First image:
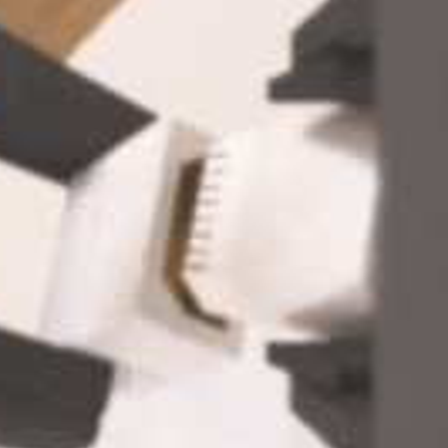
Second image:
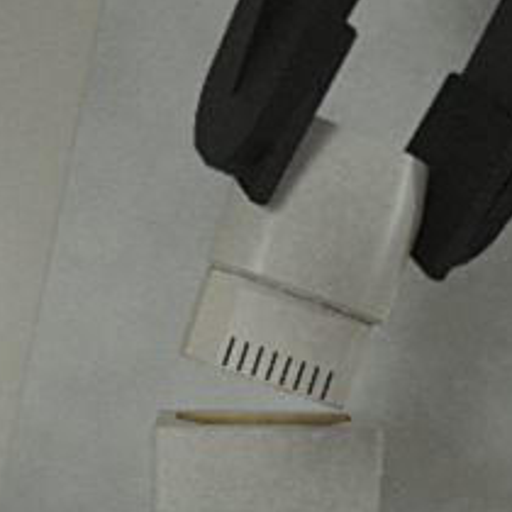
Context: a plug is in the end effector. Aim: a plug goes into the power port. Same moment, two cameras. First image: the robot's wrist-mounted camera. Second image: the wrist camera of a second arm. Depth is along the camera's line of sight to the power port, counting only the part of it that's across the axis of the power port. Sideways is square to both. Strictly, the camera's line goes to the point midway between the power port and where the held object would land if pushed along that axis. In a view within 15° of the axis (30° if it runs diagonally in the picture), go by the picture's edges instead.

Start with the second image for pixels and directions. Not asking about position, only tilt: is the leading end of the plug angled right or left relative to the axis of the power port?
left
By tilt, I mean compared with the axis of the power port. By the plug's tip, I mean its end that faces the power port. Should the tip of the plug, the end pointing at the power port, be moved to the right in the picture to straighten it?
Yes
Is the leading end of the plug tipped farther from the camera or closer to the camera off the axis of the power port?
closer
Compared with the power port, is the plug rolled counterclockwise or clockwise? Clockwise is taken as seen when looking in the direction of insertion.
counterclockwise
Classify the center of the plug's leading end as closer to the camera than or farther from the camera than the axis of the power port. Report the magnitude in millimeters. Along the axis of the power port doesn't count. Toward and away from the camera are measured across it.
0.0 mm
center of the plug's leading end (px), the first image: [228, 221]
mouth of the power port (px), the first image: [205, 234]
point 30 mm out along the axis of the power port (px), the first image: [391, 139]
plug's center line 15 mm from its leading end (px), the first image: [315, 221]
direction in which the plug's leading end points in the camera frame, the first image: [-0.58, -0.01, 0.81]
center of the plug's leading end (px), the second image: [263, 383]
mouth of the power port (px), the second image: [264, 418]
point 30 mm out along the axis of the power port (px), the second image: [268, 164]
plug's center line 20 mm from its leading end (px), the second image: [318, 224]
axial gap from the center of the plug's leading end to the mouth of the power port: 4.3 mm
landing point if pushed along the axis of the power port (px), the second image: [263, 418]
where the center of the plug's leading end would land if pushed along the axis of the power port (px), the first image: [206, 233]
